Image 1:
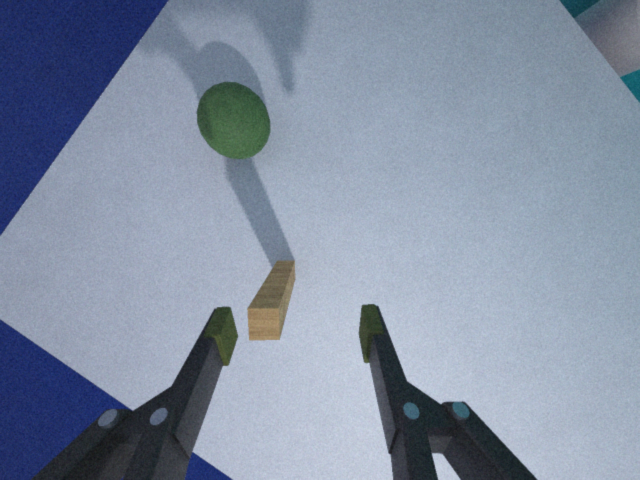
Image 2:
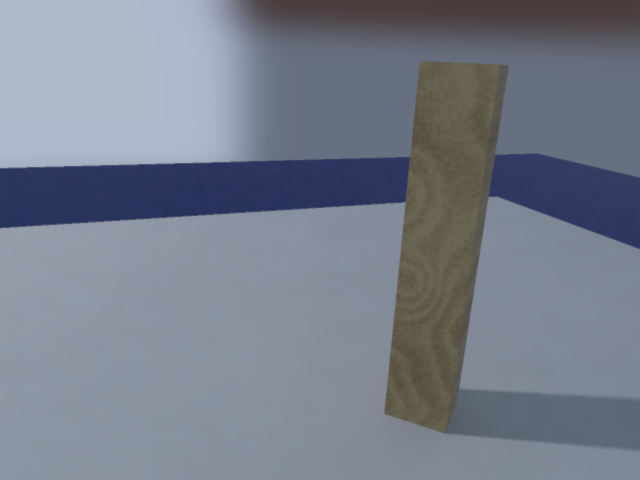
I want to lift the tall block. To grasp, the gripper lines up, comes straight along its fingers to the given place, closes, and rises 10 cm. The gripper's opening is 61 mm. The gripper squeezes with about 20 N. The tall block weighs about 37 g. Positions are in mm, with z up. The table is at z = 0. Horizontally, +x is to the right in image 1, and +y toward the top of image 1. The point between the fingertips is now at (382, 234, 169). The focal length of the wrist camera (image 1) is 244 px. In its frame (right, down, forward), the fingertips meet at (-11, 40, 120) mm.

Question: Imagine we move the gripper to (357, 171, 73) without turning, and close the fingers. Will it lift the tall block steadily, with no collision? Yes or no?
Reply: No

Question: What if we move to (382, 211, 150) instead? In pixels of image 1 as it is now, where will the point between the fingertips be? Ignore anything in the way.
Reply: (300, 341)

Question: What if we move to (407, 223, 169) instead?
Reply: (346, 340)
